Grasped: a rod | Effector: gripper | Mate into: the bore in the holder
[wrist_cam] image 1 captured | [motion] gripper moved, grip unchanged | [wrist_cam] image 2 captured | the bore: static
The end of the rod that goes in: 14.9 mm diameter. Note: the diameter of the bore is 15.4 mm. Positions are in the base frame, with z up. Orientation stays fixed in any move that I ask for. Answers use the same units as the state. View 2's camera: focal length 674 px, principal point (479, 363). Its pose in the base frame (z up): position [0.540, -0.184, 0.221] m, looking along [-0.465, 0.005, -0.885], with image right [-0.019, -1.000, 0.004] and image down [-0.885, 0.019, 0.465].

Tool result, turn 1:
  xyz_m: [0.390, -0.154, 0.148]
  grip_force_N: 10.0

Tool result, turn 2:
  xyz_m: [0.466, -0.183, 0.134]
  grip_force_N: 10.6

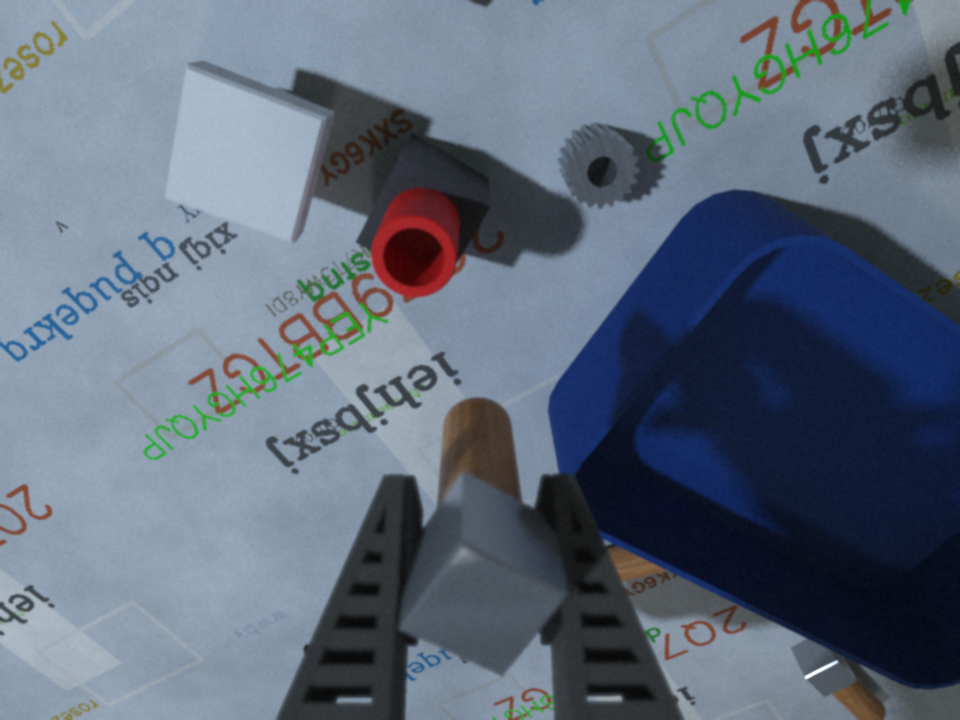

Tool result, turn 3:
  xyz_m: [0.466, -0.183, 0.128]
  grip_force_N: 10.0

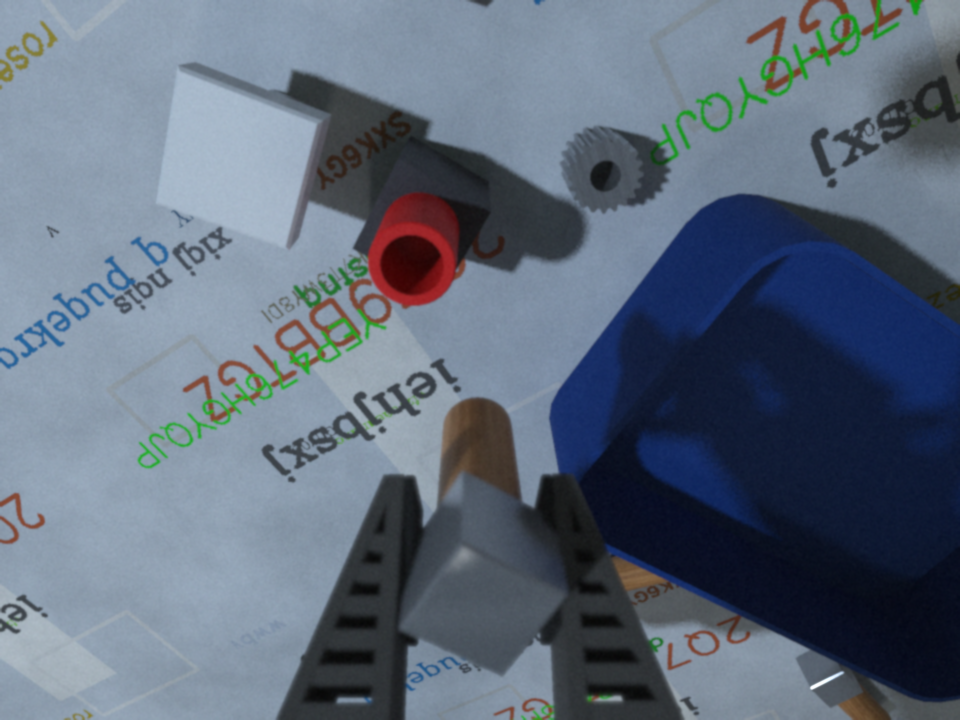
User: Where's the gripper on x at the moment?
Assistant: 0.466 m

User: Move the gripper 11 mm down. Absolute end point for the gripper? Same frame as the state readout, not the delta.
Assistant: [0.466, -0.183, 0.117]

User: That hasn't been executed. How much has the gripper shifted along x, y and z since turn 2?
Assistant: [0.000, 0.000, -0.006]

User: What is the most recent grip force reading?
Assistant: 10.0 N
